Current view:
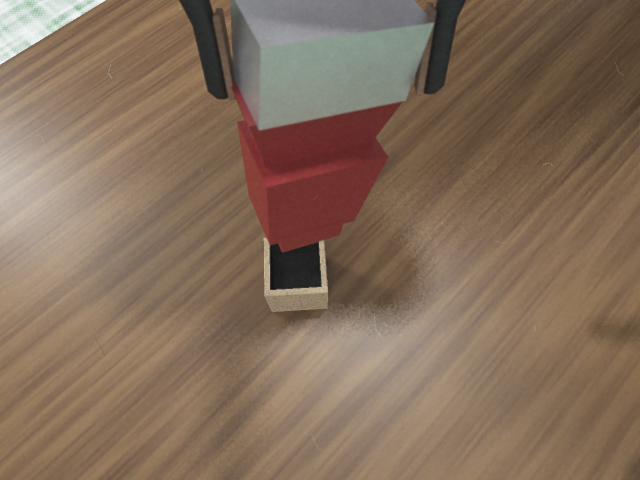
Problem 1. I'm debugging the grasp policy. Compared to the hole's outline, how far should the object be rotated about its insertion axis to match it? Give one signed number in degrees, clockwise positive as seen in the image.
19°

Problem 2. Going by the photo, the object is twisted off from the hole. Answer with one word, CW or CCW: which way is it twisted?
CCW

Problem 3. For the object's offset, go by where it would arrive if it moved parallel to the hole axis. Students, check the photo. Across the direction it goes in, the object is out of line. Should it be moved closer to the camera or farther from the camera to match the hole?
Closer

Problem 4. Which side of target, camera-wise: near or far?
Far.

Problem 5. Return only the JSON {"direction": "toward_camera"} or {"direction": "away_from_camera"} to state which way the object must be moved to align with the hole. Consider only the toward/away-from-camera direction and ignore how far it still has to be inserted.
{"direction": "toward_camera"}

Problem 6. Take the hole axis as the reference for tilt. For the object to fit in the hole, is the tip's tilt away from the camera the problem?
No

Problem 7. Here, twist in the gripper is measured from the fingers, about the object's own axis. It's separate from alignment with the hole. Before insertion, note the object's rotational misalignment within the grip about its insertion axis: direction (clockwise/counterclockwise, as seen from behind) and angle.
Counterclockwise, 23°

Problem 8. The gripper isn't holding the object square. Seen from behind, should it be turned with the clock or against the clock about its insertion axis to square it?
It should be turned with the clock.

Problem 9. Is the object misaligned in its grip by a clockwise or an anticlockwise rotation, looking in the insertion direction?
Anticlockwise

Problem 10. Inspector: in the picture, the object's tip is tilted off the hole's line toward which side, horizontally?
Left

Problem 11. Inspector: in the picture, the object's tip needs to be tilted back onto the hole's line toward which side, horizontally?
Right

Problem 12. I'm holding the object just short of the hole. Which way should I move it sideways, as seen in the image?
Left.

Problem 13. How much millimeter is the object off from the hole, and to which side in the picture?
3.0 mm to the right

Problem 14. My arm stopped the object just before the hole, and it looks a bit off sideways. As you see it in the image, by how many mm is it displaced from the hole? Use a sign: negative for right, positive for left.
-3.0 mm
